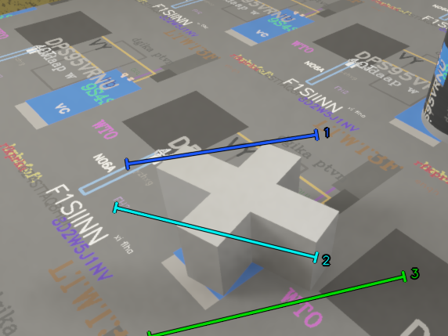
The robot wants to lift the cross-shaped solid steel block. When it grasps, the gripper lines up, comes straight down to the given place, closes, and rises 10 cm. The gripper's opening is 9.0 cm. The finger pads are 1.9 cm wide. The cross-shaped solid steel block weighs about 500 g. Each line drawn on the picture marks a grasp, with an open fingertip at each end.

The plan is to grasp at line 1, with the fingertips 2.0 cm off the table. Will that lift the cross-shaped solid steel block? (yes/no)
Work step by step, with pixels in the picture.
Open fingertips: (127, 164) and (316, 134)
Way in: clear.
The fingers overlap it by 1.1 cm from their tips.
They only catch its edge, so the first finger pushes it aside.
Answer: no
